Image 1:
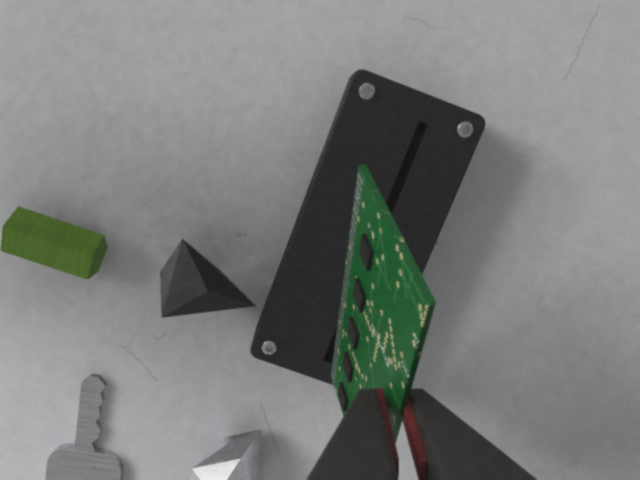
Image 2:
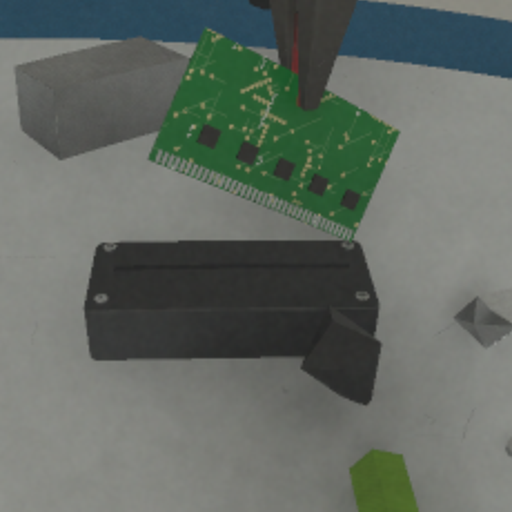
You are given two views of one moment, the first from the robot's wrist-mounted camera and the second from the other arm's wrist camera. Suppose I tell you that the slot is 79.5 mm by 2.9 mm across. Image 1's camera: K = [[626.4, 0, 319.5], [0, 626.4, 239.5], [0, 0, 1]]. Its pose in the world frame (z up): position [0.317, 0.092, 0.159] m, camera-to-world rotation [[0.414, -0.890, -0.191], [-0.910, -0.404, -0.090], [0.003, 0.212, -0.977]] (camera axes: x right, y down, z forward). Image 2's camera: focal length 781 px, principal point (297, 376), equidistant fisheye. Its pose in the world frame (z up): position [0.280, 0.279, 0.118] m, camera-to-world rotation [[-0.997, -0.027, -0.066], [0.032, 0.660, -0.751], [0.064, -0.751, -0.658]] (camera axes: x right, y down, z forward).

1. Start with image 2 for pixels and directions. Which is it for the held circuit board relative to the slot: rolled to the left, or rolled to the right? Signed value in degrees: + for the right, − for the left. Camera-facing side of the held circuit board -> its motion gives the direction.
21
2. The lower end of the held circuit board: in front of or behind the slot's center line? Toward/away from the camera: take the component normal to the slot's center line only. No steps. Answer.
in front
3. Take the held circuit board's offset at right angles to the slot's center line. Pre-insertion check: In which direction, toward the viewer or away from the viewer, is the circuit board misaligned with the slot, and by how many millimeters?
Toward the viewer, 7.3 mm
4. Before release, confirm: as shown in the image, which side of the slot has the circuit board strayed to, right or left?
Right
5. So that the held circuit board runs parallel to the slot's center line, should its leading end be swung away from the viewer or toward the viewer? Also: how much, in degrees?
27° away
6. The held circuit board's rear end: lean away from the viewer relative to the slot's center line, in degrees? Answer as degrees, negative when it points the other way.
27
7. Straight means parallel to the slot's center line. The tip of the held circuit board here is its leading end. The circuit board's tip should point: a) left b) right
b
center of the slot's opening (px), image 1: (373, 247)
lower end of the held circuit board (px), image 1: (345, 286)
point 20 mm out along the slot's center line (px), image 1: (379, 263)
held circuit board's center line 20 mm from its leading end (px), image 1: (368, 346)
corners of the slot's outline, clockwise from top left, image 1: (418, 122), (427, 126), (332, 361), (323, 358)
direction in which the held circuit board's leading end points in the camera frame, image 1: [-0.25, -0.67, 0.70]
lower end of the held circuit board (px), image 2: (257, 203)
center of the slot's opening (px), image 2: (231, 266)
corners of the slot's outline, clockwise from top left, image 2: (116, 265), (346, 263), (347, 268), (115, 270)
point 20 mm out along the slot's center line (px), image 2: (232, 214)
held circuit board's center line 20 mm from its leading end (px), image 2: (283, 144)
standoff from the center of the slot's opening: 28.4 mm
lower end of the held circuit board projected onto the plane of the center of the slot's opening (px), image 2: (254, 279)
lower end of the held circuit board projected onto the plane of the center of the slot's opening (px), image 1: (341, 260)
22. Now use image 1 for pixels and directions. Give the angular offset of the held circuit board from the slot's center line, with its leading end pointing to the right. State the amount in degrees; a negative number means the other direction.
-14
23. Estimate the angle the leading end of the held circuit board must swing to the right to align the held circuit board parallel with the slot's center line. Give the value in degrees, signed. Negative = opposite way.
14
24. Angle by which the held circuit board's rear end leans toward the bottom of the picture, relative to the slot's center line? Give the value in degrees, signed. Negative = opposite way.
30
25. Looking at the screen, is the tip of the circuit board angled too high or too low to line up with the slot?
Too high
